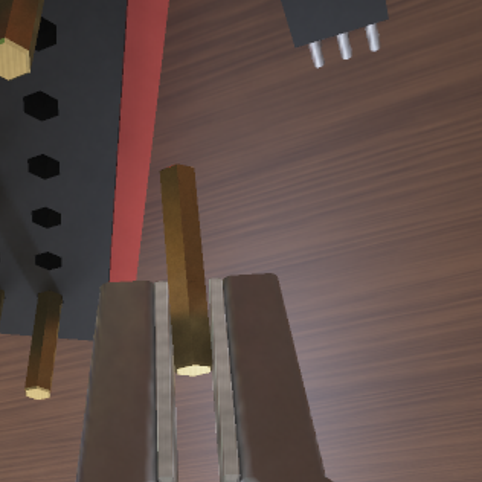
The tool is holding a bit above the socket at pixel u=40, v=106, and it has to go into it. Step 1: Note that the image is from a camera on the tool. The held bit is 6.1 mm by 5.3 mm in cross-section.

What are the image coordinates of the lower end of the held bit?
(177,172)
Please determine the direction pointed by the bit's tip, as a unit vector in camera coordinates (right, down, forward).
[-0.05, -0.93, 0.36]
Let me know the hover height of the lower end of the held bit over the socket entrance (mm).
14.0
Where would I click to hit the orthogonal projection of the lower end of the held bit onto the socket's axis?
(30,168)
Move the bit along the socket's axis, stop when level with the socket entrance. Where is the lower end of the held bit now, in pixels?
(178,109)
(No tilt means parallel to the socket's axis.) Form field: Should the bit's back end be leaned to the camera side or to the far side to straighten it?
The back end should be leaned 11° to the camera side.
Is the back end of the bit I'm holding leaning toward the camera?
No.
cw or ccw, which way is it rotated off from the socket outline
ccw
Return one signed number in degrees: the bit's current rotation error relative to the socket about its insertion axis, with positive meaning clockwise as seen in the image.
-9
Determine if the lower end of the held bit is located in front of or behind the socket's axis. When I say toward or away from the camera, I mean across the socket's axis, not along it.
in front
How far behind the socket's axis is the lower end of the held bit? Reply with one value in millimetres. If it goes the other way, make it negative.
-2.7
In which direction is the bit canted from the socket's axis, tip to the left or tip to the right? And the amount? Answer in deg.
7° left
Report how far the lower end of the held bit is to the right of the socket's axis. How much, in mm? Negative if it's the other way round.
22.5
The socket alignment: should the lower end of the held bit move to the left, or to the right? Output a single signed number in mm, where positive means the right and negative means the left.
-22.5
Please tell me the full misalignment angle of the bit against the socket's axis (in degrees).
13
